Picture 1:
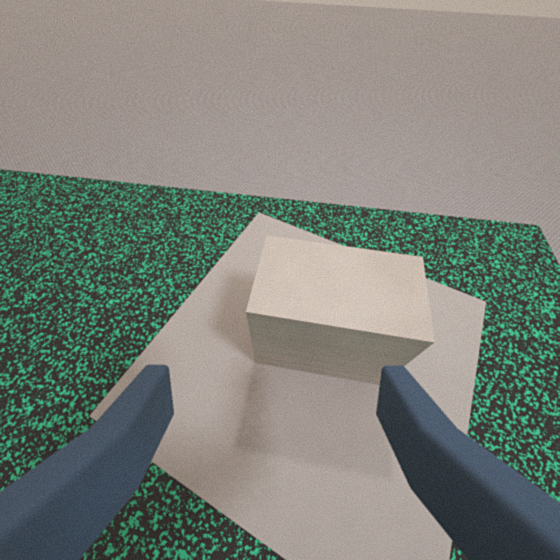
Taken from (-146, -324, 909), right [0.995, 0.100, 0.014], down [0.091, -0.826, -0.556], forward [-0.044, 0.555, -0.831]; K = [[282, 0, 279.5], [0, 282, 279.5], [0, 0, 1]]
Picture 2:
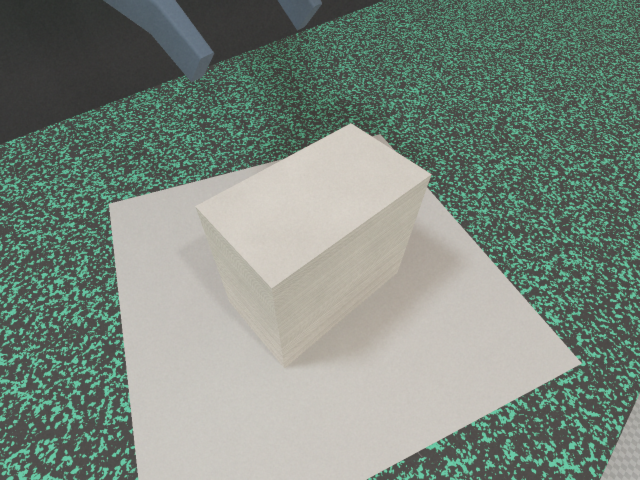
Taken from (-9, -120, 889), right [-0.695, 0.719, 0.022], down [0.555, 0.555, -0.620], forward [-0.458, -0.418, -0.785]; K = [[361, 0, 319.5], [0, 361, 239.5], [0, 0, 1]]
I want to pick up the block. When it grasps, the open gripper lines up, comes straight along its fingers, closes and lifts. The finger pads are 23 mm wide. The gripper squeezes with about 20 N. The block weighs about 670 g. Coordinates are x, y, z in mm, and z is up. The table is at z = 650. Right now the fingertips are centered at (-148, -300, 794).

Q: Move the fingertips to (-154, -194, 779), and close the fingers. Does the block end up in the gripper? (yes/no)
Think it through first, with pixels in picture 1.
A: Open fingertips: (221, 222) and (346, 223)
Their height above the table: 129 mm
Way in: clear.
Between the pads: nothing. They close 23 mm to the side of it.
Answer: no
